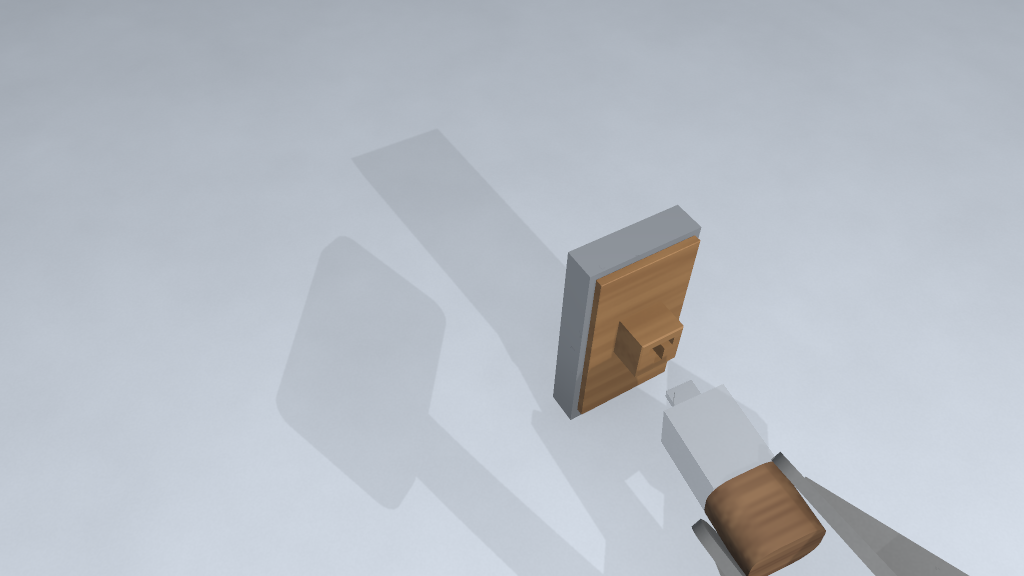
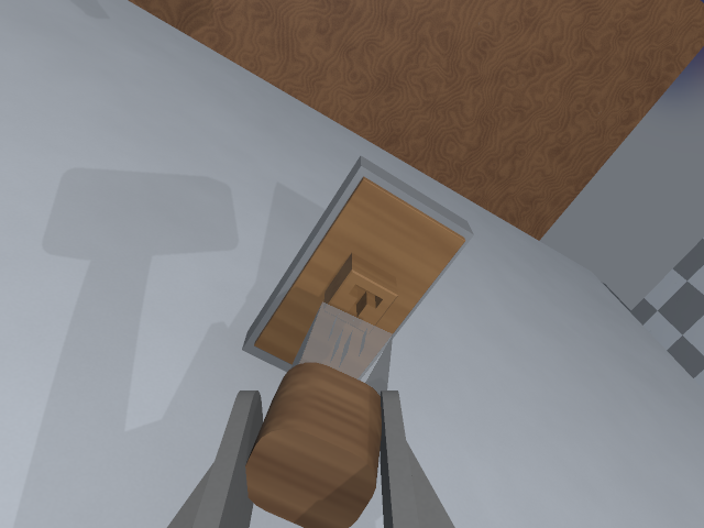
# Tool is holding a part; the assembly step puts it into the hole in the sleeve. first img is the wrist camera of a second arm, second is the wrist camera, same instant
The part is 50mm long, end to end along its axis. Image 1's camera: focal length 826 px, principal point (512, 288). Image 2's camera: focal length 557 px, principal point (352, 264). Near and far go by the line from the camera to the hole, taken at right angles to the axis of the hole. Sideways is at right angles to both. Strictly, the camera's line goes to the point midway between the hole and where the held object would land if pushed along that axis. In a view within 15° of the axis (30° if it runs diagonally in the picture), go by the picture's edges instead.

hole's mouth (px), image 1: (659, 352)
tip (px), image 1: (677, 392)
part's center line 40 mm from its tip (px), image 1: (762, 521)
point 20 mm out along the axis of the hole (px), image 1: (706, 405)
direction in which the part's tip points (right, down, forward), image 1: [-0.40, -0.70, 0.59]
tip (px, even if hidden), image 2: (346, 331)
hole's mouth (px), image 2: (360, 303)
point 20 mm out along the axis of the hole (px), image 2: (361, 348)
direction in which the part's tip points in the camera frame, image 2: [0.12, -0.38, 0.92]
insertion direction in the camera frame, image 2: [0.00, -0.44, 0.90]
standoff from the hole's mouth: 11.7 mm
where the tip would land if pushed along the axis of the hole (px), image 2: (346, 307)
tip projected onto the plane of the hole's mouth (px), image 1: (651, 362)

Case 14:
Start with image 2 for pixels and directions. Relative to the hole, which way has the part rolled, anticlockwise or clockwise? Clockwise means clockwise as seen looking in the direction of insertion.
anticlockwise

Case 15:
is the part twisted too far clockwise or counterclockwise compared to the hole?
counterclockwise

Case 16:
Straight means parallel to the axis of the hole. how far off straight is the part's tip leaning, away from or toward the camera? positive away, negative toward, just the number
+4°

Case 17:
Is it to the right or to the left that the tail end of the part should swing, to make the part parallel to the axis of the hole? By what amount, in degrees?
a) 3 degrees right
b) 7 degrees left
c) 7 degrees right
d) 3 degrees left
c

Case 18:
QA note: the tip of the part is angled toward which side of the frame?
Right

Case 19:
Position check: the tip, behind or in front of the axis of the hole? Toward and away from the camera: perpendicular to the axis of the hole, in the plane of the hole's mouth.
behind

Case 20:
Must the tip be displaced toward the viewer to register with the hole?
yes

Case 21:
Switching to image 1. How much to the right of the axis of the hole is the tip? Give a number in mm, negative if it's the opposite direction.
-3.5

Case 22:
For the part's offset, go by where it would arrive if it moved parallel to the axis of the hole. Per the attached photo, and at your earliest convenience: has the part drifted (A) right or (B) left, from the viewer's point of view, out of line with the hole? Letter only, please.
B
